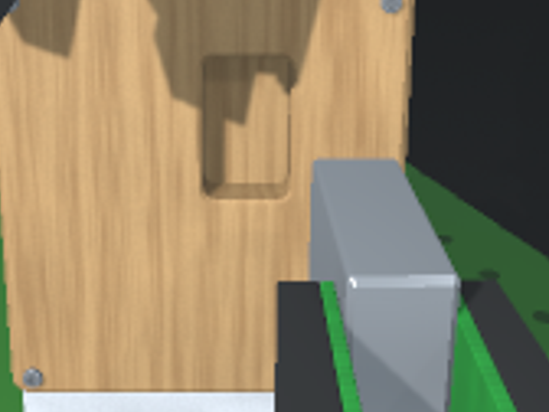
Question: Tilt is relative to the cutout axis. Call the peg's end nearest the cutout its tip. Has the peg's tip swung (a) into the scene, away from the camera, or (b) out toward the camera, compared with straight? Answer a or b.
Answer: b

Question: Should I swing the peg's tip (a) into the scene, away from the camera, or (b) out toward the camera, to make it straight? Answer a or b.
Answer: a

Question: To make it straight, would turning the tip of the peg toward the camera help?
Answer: No

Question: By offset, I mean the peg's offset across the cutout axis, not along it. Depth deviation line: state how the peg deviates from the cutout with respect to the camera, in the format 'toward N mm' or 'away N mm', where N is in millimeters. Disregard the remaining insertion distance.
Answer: away 13 mm

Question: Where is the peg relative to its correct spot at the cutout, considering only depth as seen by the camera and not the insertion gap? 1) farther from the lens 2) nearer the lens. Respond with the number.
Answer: 1

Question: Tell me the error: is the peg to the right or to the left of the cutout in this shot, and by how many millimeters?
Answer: To the right, 18 millimeters

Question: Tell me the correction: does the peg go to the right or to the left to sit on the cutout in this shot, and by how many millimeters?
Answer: To the left, 18 millimeters

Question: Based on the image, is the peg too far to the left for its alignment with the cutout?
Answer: No
